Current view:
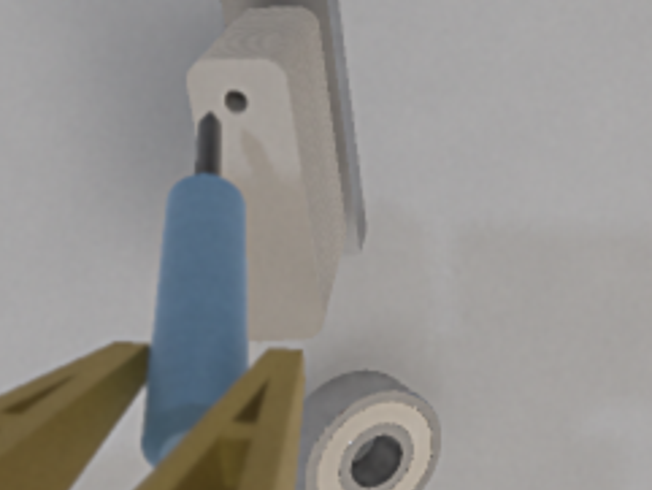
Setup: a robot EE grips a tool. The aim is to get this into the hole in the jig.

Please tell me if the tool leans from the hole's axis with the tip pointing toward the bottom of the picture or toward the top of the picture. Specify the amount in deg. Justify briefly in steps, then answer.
Tip at [210, 112]
50 mm back along its center line: [204, 263]
If it were straight, that would be at [128, 221]
The difference has a component of 49.7 px toward the bottom of the picture
At about 7.07 px/mm, that's 49.7 / 7.07 = 7.0 mm
Its rear end leans asin(7.0 / 50) = 8° that way, so its tip points toward the top of the picture
Answer: 8 deg up

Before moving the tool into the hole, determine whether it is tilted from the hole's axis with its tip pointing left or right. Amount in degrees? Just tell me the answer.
9 deg left

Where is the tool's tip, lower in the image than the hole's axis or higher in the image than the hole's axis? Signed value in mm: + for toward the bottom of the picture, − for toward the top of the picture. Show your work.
Tip at [210, 112], hole at [235, 102]
Gap along the axis ≈ 19.4 mm
Pushed straight in, it lands at [232, 83]
Its miss has a component of 19.2 px toward the top of the picture
Scale that way ≈ 5.29 px/mm
Offset = 19.2 / 5.29 = 3.6 mm
Answer: -3.6

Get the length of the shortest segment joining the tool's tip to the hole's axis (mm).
3.6
